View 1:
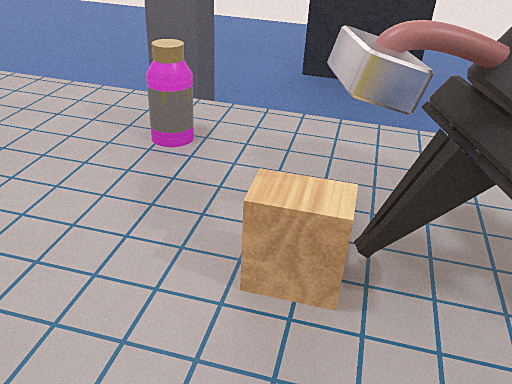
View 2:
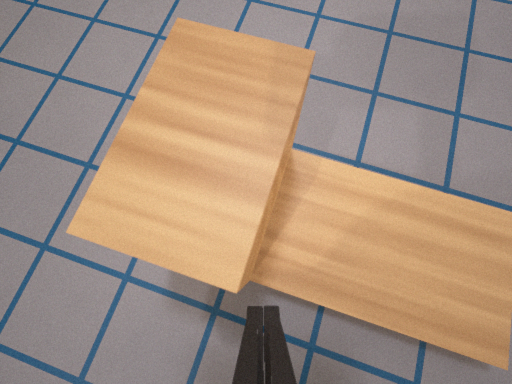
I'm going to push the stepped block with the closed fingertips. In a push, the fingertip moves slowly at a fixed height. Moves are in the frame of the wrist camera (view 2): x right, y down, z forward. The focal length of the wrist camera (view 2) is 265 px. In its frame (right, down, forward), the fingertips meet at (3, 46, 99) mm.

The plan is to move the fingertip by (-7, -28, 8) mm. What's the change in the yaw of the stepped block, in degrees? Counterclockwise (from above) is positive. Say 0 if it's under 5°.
-14

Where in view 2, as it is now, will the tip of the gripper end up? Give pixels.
(246, 235)

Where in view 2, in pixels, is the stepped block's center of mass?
(276, 202)

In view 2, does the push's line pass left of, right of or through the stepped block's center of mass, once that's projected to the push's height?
Left of it

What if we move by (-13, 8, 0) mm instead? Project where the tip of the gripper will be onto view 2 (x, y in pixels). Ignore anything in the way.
(229, 336)

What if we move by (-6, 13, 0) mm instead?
(246, 349)
